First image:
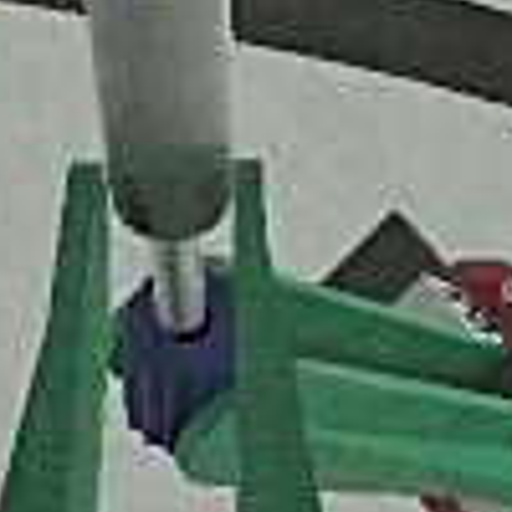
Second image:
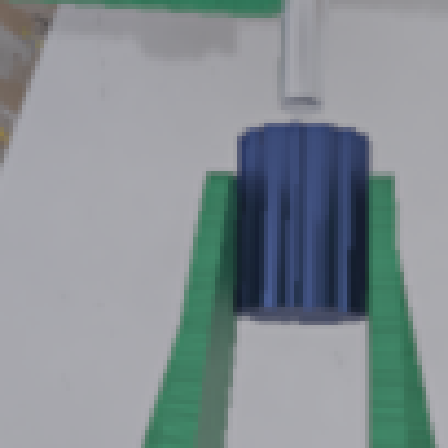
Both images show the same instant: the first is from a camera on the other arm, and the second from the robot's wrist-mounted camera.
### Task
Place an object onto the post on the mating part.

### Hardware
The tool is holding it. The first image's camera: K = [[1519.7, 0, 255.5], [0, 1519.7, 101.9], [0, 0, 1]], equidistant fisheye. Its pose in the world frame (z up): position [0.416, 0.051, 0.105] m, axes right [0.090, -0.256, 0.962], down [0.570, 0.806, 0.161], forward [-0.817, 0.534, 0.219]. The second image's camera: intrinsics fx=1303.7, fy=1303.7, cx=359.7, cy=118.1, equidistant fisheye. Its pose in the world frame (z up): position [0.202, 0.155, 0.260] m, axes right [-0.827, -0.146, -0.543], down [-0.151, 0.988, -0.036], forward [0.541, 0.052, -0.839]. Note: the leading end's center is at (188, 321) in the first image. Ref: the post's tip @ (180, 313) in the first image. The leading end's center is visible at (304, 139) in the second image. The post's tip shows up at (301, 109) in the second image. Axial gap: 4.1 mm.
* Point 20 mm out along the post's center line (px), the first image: (186, 392)
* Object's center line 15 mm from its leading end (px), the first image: (184, 382)
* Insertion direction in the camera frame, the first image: [0.00, -0.61, -0.79]
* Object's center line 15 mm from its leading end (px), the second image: (301, 269)
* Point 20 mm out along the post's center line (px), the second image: (293, 278)
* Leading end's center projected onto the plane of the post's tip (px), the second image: (306, 105)
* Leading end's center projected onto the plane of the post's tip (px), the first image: (187, 303)

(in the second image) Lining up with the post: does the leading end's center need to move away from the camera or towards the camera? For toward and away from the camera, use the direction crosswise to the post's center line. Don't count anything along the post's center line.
Away

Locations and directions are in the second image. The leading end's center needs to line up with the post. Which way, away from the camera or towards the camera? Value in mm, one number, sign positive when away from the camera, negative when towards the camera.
1.3

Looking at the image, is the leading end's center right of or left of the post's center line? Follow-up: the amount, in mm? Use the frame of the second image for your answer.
0.6 mm right

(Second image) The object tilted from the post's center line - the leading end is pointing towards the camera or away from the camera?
Towards

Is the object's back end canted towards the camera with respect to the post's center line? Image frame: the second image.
No
